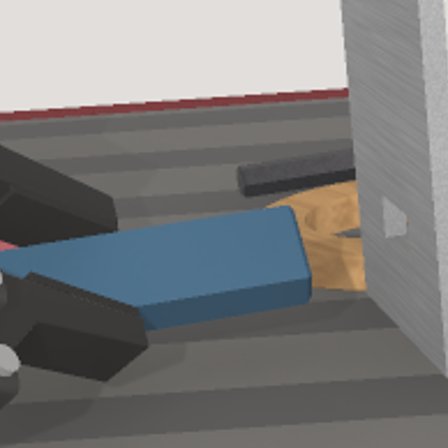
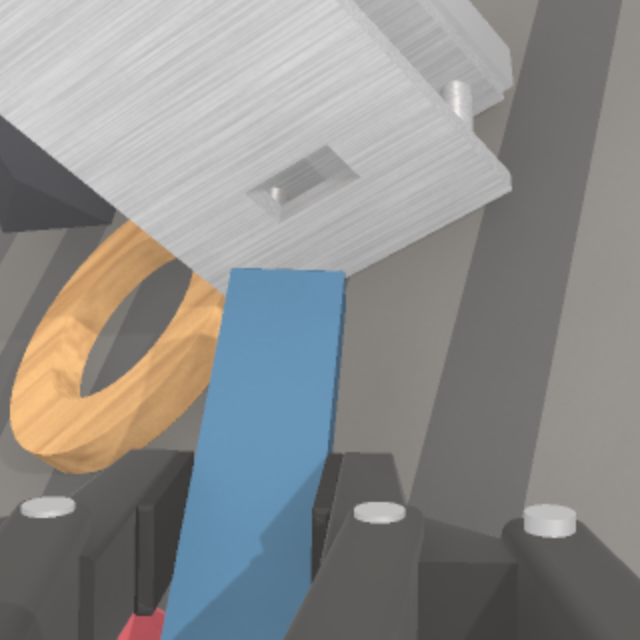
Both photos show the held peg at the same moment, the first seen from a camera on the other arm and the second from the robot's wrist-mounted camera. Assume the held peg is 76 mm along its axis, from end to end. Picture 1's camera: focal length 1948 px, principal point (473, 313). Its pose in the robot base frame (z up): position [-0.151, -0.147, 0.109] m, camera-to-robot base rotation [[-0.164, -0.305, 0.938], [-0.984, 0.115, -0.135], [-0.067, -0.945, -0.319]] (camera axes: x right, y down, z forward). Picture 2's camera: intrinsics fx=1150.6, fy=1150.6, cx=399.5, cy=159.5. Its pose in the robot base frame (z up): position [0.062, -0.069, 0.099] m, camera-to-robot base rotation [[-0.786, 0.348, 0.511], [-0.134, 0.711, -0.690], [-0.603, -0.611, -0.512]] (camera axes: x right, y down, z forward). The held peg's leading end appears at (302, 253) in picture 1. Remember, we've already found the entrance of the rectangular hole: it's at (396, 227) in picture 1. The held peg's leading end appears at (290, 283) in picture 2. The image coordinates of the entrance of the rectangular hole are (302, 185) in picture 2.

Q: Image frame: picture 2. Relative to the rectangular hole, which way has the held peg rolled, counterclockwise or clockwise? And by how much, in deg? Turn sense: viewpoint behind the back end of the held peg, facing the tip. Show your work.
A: Across its tip, its midline runs from (240, 281) to (340, 285)
Matched to the rectangular hole, that would run from (253, 301) to (328, 264)
So it's rolled about 37° clockwise
Final answer: Clockwise, 37°
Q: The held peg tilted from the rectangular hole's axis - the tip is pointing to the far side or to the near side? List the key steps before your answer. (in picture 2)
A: Tip at (290, 283)
30 mm back along its center line: (263, 477)
If it were straight, that would be at (267, 471)
The difference has a component of 7.3 px to the far side
At about 4.92 px/mm, that's 7.3 / 4.92 = 1.5 mm
Its back end leans asin(1.5 / 30) = 3° that way, so its tip points to the near side
Final answer: Near side
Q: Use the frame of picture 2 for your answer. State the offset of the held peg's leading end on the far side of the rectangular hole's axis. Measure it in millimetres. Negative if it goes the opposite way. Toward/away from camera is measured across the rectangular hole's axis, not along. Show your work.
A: Picture 2: tip at (290, 283), rectangular hole at (302, 185)
Picture 1: tip at (302, 253), rectangular hole at (396, 227)
Let g be the gap along the axis, d the offset away from picture 2's camera, and s the offset to the right in picture 2
s ≈ -0.1 mm
In picture 2 it looks 13.5 mm out along the axis: 0.67 g + 0.74 d = 13.5
In picture 1 it looks 16.0 mm out along the axis: 0.97 g + 0.21 d - 0.12 s = 16.0
Solving: g = 15.6 mm, d = 4.1 mm
Final answer: 4.1
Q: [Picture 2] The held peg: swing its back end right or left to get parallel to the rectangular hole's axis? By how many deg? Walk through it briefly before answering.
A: Tip at (290, 283)
30 mm back along its center line: (263, 477)
If it were straight, that would be at (267, 471)
The difference has a component of 4.1 px left
At about 8.54 px/mm, that's 4.1 / 8.54 = 0.5 mm
Its back end leans asin(0.5 / 30) = 1° that way, so its tip points right
Final answer: Right, 1°
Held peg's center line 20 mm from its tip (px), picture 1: (183, 273)
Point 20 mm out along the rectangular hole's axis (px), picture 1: (278, 245)
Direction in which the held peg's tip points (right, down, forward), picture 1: [0.96, -0.17, 0.22]
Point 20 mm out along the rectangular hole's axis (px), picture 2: (290, 286)
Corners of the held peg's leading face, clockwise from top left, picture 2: (238, 267), (339, 270), (340, 298), (242, 295)
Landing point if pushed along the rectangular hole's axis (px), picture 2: (299, 206)
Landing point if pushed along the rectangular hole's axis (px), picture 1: (392, 239)
